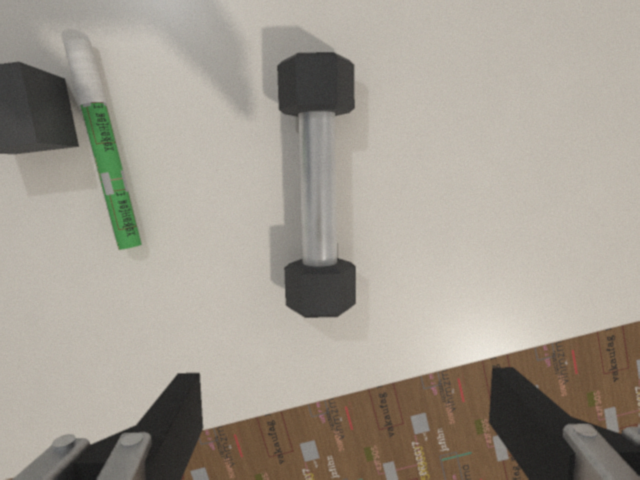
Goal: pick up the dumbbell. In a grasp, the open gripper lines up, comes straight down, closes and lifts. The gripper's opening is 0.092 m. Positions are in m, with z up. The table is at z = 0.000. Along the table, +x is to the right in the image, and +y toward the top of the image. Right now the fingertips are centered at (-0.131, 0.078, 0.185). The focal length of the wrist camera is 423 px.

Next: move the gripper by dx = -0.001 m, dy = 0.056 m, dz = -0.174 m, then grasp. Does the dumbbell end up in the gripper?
Yes
